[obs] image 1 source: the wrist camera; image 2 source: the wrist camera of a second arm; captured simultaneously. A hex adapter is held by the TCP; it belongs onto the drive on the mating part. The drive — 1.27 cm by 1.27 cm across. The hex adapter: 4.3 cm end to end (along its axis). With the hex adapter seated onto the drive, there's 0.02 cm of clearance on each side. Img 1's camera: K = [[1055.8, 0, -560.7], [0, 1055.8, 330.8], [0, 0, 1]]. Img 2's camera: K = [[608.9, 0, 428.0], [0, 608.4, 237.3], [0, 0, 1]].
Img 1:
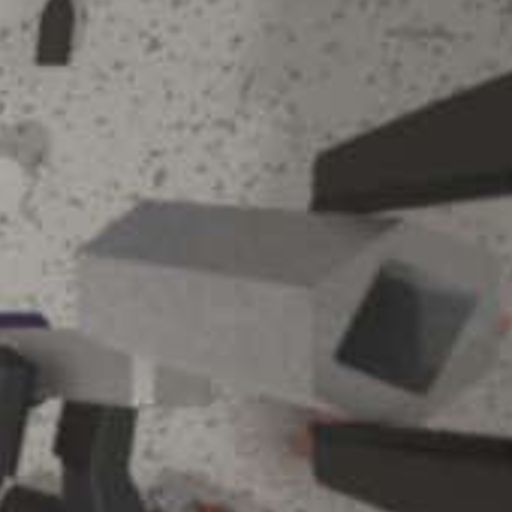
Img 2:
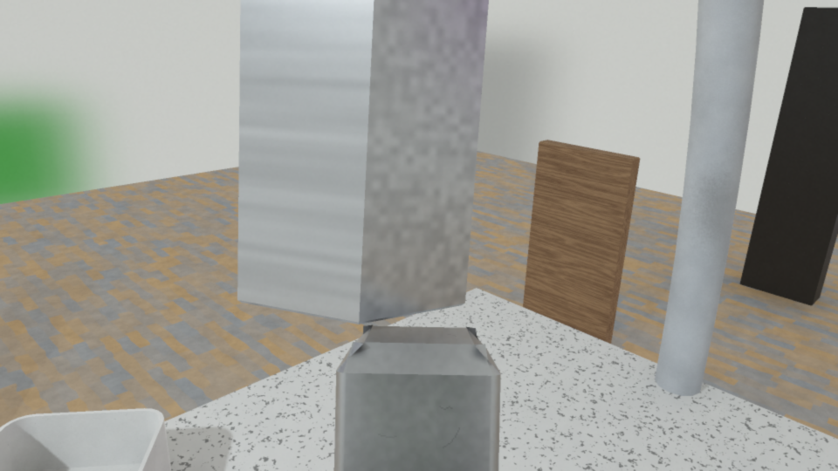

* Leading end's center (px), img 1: (145, 280)
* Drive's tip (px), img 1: (180, 368)
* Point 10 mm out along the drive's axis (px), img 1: (228, 370)
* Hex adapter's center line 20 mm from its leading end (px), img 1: (248, 299)
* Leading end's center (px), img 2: (351, 287)
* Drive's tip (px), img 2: (419, 334)
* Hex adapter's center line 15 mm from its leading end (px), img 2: (358, 147)
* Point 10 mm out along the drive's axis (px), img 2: (421, 218)
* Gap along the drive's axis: 0.3 cm
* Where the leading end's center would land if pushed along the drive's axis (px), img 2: (351, 312)
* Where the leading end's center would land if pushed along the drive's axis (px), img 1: (133, 281)
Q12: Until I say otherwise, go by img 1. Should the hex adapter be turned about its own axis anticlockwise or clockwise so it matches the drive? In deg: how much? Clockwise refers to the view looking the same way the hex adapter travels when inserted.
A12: 21° anticlockwise
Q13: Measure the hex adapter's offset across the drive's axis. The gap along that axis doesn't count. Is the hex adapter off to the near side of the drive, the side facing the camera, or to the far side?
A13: near
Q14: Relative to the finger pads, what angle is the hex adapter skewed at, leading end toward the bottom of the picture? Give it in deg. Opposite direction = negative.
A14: -10
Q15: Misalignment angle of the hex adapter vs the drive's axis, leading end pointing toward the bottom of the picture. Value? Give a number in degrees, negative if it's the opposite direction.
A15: -10
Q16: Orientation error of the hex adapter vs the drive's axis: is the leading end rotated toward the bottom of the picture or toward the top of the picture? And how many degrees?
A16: 10° up
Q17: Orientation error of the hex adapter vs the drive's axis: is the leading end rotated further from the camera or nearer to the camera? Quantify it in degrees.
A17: 2° nearer
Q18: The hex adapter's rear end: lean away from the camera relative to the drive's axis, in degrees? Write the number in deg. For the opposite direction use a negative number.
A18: 2
